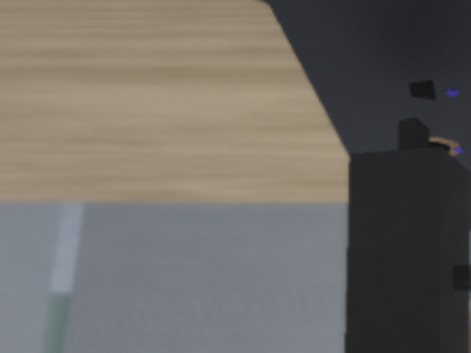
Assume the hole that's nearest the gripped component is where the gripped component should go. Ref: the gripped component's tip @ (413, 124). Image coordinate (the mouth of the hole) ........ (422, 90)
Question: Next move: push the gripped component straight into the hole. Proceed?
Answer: No. Tilt the gripped component's rear end 5° nearer to the camera, pivoting on its tip. Turn it 15° clockwise, as seen from its rear end. Move the gripped component 1 mm to the right. Then push it straight in.
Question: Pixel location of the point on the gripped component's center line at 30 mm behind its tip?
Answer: (410, 306)
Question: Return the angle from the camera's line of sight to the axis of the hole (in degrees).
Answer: 64°
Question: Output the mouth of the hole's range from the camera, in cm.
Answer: 12.4 cm
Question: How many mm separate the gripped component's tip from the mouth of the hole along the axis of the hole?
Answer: 6 mm
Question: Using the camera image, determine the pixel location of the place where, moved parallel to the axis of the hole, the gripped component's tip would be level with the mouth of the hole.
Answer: (414, 89)
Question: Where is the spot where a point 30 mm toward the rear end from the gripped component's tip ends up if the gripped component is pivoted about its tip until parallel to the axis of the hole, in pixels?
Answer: (405, 304)
